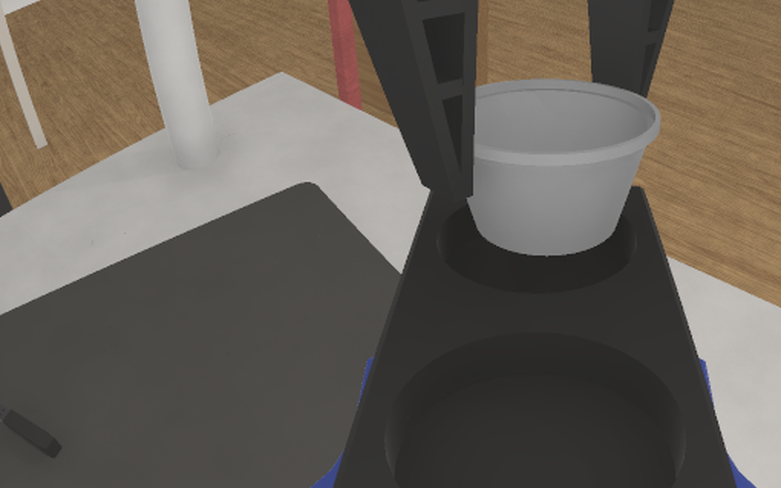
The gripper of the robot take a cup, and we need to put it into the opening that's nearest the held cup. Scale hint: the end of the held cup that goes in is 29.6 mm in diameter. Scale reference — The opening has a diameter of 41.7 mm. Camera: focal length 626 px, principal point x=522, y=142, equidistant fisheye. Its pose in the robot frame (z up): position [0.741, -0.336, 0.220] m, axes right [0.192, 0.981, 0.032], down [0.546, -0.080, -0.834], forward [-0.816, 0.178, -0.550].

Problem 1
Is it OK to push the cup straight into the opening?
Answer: Yes. It's lined up and straight, so push it straight in.
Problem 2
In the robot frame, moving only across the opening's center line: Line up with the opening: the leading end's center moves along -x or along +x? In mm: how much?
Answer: +x, 2.3 mm
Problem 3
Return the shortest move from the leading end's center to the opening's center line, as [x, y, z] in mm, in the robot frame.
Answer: [2.3, -2.5, 0.5]
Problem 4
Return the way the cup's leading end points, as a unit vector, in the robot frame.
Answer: [0.20, 0.00, -0.98]
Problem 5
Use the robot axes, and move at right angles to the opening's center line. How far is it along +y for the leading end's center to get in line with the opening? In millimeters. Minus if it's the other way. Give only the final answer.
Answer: -2.5
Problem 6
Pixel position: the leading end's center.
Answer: x=546, y=218
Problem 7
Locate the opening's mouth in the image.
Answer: x=537, y=235
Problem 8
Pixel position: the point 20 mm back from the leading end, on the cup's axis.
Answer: x=546, y=129
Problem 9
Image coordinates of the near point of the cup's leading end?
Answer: x=546, y=255
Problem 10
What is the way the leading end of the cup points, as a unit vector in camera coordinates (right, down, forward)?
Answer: [0.01, 0.93, 0.37]
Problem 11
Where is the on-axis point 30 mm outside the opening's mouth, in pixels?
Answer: x=537, y=97
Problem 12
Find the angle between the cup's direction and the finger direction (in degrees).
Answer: 0°
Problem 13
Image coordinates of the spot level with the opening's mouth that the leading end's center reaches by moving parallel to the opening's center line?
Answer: x=545, y=228
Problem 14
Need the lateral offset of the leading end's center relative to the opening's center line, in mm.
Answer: 3.4 mm
